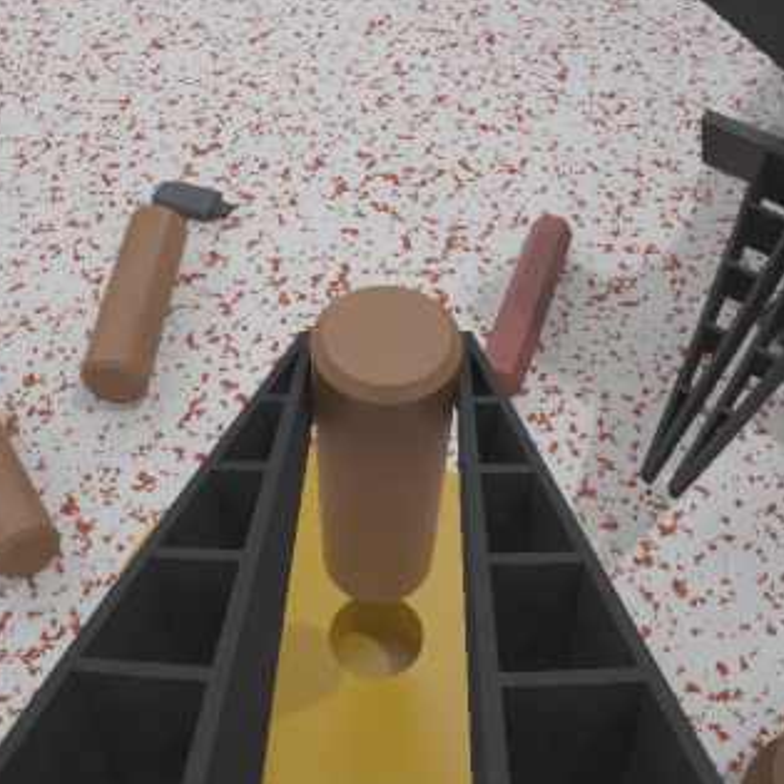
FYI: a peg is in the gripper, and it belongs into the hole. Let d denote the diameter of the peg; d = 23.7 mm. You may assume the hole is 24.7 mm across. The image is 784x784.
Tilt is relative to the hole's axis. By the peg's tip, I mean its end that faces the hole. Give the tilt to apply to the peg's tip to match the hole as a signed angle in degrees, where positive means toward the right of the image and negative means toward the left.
+2°
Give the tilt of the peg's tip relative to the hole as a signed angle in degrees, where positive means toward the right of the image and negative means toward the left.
-2°
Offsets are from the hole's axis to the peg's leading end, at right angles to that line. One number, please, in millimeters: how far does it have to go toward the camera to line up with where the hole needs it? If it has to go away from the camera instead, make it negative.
-1.7 mm
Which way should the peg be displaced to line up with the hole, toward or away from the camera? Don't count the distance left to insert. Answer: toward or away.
away
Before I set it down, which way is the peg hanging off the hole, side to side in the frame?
Right
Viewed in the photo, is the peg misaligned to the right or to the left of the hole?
Right
